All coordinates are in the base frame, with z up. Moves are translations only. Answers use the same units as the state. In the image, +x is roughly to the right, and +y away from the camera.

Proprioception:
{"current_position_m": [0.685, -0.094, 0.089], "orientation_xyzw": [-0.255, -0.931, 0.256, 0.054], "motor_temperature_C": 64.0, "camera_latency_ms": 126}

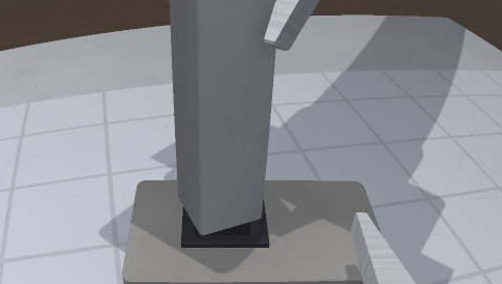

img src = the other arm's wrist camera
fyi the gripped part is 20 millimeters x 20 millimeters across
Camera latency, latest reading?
126 ms
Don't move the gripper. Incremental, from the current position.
[0.000, 0.000, 0.000]
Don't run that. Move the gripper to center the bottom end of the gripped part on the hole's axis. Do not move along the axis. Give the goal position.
[0.686, -0.087, 0.089]
